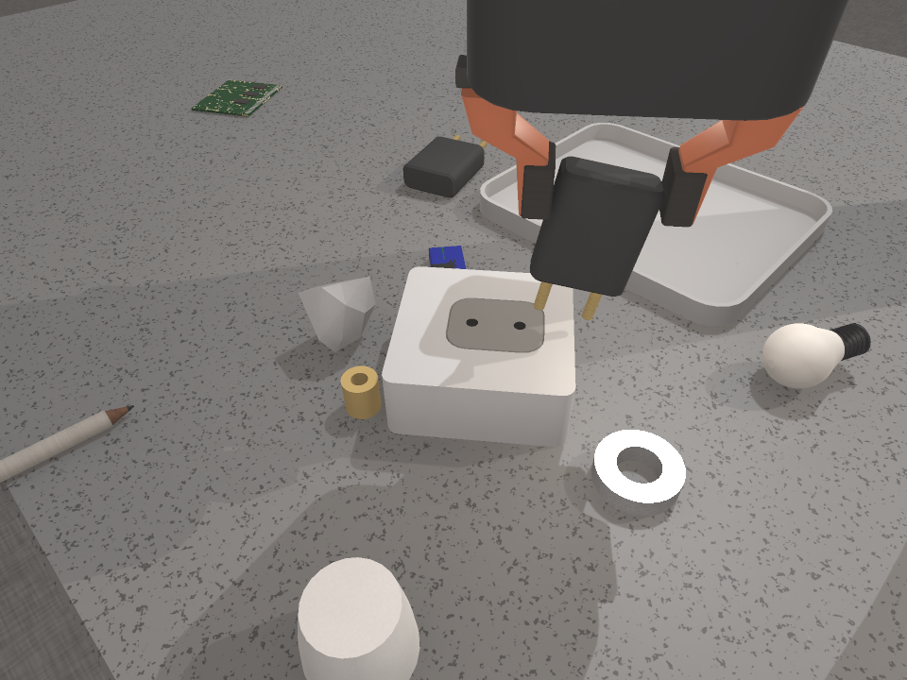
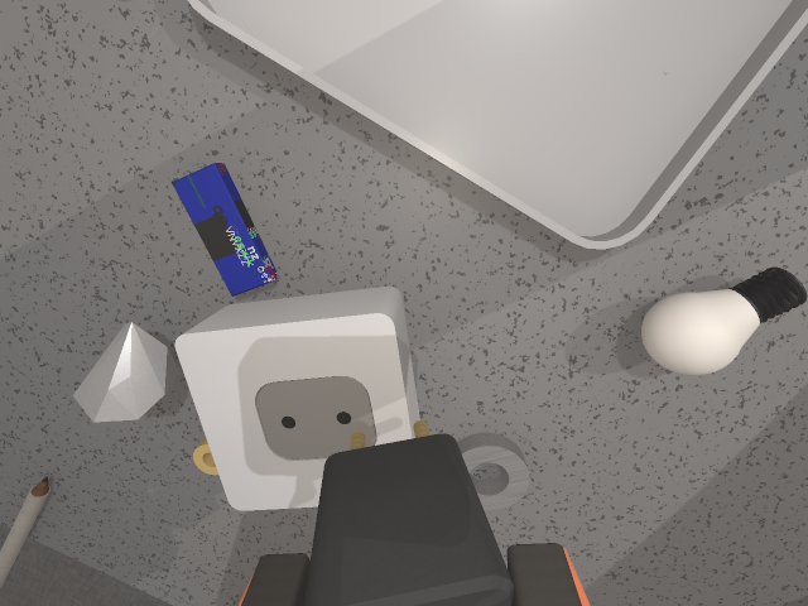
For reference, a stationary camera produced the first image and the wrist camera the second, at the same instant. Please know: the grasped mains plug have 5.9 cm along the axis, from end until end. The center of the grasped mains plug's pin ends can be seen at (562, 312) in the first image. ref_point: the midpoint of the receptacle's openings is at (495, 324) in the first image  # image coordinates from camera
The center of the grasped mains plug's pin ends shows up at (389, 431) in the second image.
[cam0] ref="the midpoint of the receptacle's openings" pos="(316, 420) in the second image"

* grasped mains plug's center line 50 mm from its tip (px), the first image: (605, 197)
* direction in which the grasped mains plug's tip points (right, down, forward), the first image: [-0.17, 0.74, 0.65]
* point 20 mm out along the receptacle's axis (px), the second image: (295, 462)
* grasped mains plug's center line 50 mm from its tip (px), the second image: (407, 585)
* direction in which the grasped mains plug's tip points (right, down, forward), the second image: [-0.10, -0.24, 0.97]
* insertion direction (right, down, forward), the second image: [0.07, -0.31, 0.95]
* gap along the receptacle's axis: 8.5 mm
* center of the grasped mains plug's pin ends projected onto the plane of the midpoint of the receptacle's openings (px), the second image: (392, 415)
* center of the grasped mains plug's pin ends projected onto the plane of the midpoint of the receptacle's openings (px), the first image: (560, 328)
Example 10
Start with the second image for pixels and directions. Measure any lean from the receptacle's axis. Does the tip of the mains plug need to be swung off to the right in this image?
Yes.
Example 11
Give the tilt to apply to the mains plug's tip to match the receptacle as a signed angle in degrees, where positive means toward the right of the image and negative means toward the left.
+8.1°
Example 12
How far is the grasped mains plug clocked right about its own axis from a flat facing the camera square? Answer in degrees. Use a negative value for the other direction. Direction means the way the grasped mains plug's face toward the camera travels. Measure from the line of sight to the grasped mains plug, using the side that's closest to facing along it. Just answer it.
-2.6
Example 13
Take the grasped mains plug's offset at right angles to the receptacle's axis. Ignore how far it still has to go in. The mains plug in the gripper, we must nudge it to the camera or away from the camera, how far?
Away from the camera, 10.8 mm.
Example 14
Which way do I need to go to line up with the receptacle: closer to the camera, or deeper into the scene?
Deeper into the scene.
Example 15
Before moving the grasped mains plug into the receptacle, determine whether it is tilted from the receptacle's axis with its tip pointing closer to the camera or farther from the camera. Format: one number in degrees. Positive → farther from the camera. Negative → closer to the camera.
7.3
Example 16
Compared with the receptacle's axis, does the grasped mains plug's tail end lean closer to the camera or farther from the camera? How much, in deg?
closer, 7.3°
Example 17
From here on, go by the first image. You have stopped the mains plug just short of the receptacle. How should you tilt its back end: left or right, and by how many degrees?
Left, 10.4°
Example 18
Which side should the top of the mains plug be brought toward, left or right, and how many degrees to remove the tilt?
Left, 10.4°
